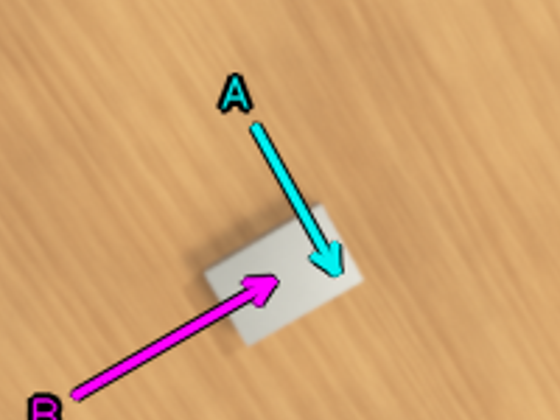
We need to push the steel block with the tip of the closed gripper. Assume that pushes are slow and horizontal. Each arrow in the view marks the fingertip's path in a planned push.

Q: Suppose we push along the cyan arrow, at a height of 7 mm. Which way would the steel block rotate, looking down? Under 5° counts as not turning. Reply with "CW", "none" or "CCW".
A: CW

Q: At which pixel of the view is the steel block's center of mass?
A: (282, 273)

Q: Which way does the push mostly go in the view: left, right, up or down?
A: down

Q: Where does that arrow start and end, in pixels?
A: From (255, 127) to (335, 271)
